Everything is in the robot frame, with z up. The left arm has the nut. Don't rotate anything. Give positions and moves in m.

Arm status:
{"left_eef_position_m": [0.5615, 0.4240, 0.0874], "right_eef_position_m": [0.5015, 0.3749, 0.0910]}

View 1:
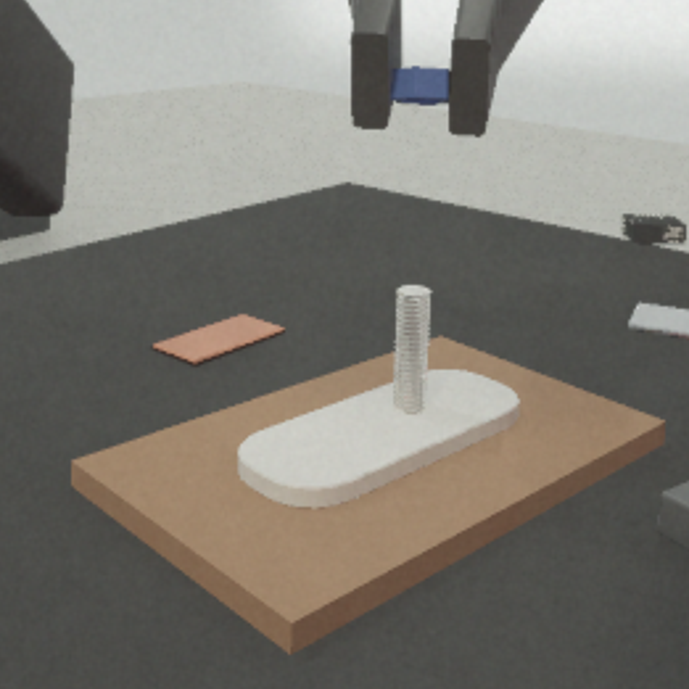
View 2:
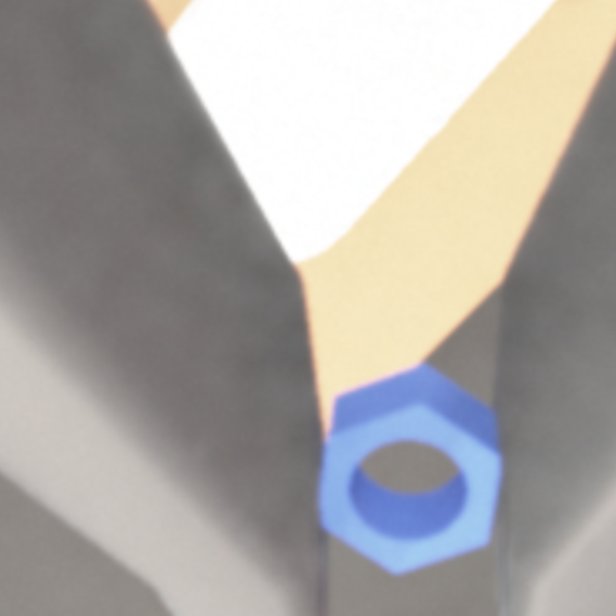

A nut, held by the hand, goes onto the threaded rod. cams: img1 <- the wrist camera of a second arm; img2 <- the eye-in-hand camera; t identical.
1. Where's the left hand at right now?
[0.5615, 0.4240, 0.0874]
